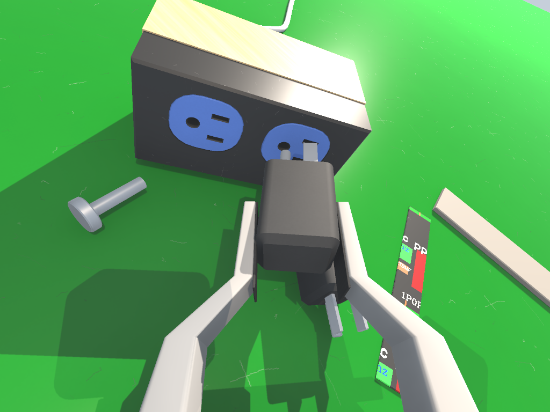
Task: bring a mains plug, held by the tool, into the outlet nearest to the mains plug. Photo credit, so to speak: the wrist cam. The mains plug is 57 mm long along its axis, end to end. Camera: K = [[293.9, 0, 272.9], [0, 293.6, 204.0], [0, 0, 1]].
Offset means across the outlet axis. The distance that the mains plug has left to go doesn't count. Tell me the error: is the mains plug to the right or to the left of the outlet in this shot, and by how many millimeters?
To the right, 1.2 millimeters
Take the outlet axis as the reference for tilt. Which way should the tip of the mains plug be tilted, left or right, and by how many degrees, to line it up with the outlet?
Left, 3 degrees
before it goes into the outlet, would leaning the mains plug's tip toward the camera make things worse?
no
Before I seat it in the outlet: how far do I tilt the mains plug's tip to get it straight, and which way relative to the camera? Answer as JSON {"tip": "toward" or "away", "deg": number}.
{"tip": "toward", "deg": 5}
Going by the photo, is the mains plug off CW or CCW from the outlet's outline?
It's off 19° CCW.
